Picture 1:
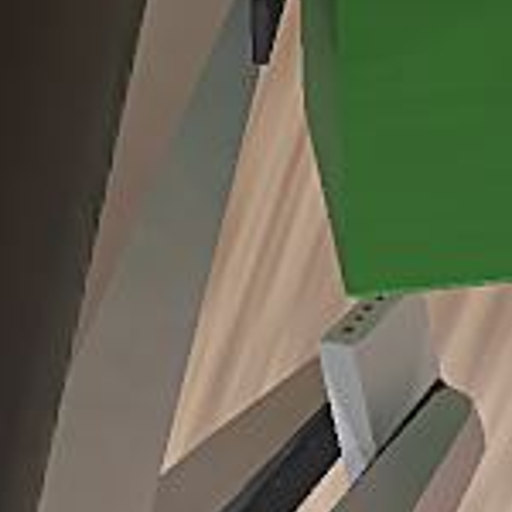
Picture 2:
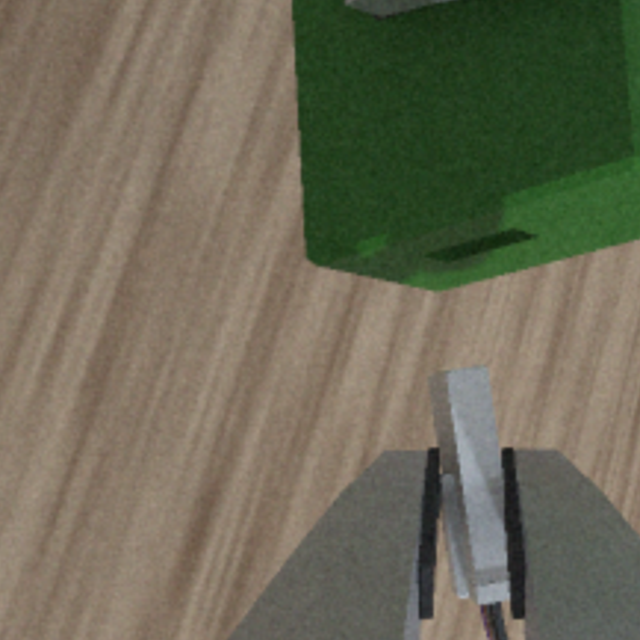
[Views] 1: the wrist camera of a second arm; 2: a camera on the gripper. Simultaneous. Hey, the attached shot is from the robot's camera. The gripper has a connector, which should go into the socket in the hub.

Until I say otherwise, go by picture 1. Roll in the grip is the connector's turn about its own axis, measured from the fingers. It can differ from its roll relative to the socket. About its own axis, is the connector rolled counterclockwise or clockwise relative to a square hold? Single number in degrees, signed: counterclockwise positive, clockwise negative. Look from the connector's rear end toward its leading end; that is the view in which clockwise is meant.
-11
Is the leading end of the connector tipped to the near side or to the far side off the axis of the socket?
Near side
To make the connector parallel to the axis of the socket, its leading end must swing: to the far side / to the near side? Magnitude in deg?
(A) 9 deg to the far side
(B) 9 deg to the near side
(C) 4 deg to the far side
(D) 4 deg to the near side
C
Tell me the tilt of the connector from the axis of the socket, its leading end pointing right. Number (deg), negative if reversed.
-9
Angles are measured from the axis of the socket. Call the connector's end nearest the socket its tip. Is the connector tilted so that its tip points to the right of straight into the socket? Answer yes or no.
no
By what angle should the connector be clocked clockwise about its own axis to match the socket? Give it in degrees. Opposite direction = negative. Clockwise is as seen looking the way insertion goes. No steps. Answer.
41
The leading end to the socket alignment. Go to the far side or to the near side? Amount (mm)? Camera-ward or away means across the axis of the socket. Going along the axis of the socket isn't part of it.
0.0 mm
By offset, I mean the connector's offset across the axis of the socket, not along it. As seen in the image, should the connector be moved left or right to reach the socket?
Right
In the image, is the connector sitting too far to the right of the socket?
No
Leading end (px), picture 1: (369, 307)
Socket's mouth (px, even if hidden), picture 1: (416, 169)
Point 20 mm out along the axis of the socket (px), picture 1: (420, 351)
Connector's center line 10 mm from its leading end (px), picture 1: (388, 391)
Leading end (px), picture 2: (455, 369)
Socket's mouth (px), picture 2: (479, 246)
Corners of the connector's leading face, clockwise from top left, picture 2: (426, 374), (445, 370), (487, 364), (464, 369)
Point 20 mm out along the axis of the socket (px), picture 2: (491, 418)
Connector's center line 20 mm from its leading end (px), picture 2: (481, 548)
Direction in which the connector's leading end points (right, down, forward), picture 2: [-0.14, -0.99, -0.04]
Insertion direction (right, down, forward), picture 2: [-0.07, -0.99, 0.12]
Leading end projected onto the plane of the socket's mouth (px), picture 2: (446, 239)
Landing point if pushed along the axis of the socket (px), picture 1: (365, 171)
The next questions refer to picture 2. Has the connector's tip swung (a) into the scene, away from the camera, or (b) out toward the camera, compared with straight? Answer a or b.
b
